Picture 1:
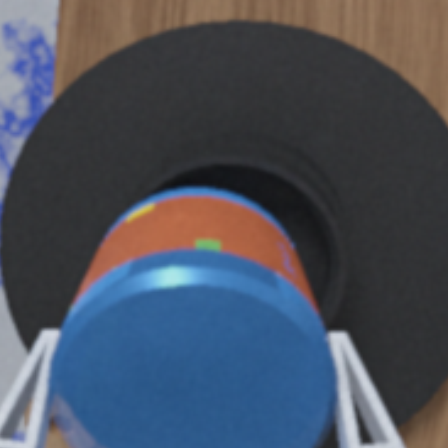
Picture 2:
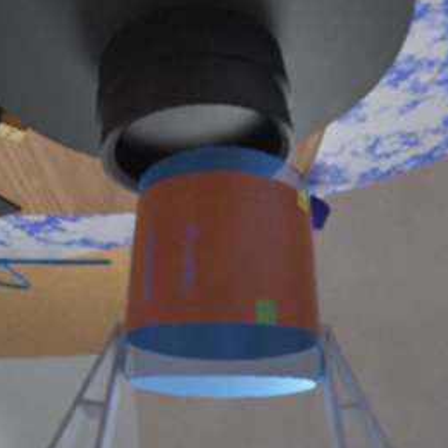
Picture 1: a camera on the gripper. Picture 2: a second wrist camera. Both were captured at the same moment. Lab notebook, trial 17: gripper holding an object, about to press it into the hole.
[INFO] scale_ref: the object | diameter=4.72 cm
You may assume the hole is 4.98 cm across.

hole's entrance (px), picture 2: [199, 160]
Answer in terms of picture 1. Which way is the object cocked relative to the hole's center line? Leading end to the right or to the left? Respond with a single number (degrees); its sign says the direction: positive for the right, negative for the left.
-7
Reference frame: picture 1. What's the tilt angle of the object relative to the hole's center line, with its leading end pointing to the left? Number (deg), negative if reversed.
7
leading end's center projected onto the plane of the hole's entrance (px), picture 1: [203, 269]
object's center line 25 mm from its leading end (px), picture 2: [222, 272]
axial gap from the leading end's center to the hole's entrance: 10.5 mm
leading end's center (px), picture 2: [223, 189]
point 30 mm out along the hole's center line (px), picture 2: [208, 256]
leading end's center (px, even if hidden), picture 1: [197, 283]
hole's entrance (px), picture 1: [228, 270]
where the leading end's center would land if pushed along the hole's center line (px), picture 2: [220, 157]
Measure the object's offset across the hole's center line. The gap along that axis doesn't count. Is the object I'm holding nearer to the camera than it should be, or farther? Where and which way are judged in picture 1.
It's farther than it should be.
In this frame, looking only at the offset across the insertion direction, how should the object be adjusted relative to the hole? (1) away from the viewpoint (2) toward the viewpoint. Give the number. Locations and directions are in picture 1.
2
